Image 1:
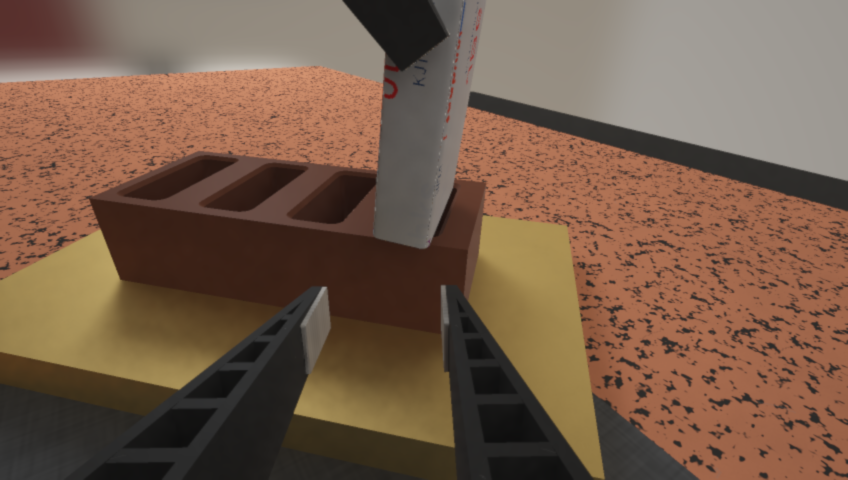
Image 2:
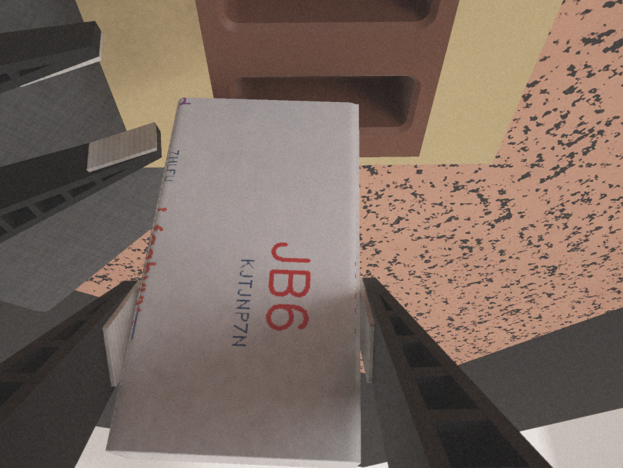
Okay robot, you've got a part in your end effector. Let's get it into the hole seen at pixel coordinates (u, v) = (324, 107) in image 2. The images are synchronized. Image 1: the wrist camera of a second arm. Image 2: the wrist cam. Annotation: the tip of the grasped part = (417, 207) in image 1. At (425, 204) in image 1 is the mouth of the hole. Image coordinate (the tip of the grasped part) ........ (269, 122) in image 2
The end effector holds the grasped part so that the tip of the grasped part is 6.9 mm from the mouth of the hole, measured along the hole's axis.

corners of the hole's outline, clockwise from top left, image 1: (416, 179), (458, 184), (436, 236), (382, 229)
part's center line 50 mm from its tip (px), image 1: (432, 96)
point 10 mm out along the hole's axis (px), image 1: (425, 185)
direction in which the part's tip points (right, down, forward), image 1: [-0.13, 0.82, 0.56]
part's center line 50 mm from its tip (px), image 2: (257, 244)
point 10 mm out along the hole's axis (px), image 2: (325, 126)
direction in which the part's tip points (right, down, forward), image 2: [0.04, -0.88, 0.47]
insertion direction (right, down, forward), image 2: [-0.01, -0.83, 0.56]
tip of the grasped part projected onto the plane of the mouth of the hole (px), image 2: (269, 109)
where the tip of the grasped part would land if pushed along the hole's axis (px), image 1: (417, 221)
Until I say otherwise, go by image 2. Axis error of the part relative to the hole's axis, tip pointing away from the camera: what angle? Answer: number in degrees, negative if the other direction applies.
-6
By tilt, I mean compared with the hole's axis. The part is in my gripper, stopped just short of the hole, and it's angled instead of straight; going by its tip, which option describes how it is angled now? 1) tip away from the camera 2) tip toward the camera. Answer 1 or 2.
2
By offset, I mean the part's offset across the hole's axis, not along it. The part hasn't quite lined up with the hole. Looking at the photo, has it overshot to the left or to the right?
It has overshot to the left.
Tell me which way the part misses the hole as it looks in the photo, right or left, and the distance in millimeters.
Left, 20.2 millimeters
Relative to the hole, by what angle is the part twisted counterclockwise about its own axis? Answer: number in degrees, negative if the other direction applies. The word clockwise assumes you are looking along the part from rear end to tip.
0
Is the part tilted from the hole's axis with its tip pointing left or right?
right
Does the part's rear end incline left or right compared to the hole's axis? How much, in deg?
left, 3 deg
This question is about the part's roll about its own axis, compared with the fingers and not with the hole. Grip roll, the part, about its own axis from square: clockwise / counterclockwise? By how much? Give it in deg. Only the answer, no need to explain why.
0 deg
